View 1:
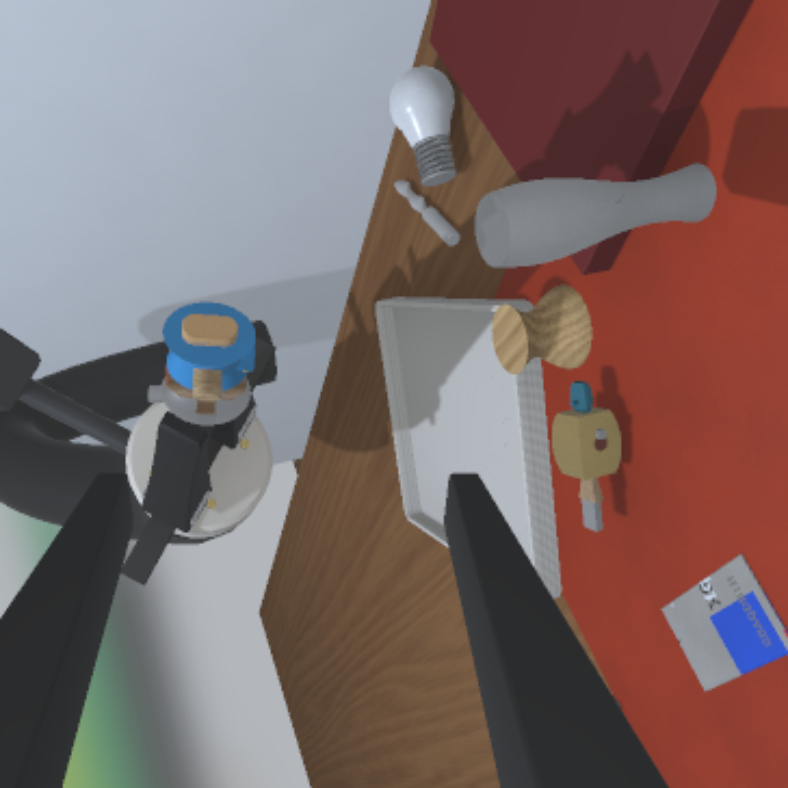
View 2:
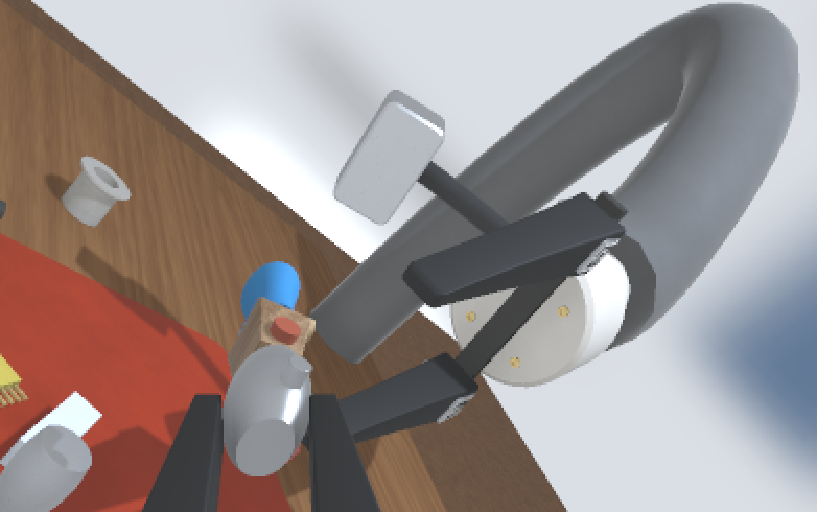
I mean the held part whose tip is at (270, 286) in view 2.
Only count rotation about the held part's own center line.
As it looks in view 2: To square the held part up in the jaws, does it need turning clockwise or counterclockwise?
Counterclockwise
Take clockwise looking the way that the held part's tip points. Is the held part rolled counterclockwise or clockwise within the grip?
Clockwise
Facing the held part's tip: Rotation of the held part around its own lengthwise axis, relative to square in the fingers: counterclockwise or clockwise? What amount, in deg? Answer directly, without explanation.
26.3° counterclockwise
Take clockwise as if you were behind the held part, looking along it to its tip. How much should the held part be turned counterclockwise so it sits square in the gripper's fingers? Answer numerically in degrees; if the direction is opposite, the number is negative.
26.3
